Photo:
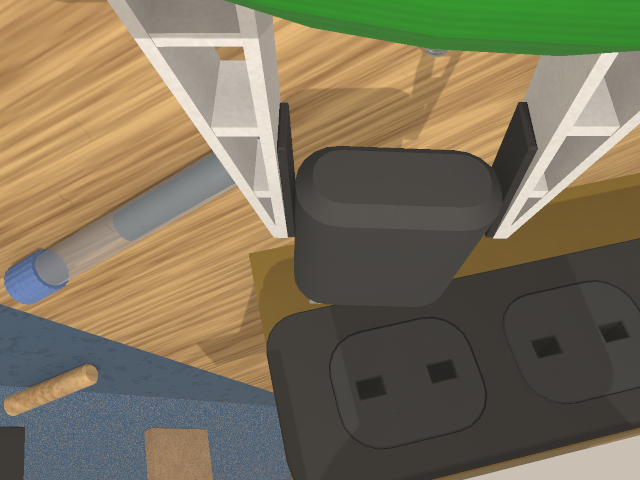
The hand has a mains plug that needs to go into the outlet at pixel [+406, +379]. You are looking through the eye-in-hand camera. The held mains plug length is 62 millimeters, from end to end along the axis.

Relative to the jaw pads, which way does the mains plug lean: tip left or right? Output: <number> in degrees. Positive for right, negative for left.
-4
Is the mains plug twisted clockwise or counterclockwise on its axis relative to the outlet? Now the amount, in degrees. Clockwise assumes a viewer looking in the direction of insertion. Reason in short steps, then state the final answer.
Across its tip, its midline runs from (309, 297) to (412, 300)
Matched to the outlet, that would run from (310, 308) to (410, 288)
So it's rolled about 14° clockwise
Answer: clockwise, 14°
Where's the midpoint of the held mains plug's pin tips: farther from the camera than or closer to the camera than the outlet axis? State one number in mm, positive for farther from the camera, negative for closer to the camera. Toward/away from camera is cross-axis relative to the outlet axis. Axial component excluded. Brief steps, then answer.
Tip at (361, 298), outlet at (406, 379)
Gap along the axis ≈ 24.2 mm
Pushed straight in, it lands at (357, 330)
Its miss has a component of 33.6 px farther from the camera
Scale that way ≈ 3.15 px/mm
Offset = 33.6 / 3.15 = 10.7 mm
Answer: +10.7
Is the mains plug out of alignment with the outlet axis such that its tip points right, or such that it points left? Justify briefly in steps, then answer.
Tip at (361, 298)
50 mm back along its center line: (391, 211)
If it were straight, that would be at (374, 194)
The difference has a component of 20.9 px right
At about 5.19 px/mm, that's 20.9 / 5.19 = 4.0 mm
Its tail end leans asin(4.0 / 50) = 5° that way, so its tip points left
Answer: left
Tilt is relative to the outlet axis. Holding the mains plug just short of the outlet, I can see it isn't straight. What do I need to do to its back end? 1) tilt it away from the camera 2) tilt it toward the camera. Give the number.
1
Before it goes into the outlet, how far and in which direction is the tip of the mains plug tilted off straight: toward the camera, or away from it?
3° away from the camera
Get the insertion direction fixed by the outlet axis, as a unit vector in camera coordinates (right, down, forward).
[0.02, 0.49, 0.87]
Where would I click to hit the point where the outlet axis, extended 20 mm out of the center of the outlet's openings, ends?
(415, 358)
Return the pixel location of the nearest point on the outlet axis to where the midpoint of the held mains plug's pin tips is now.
(418, 353)
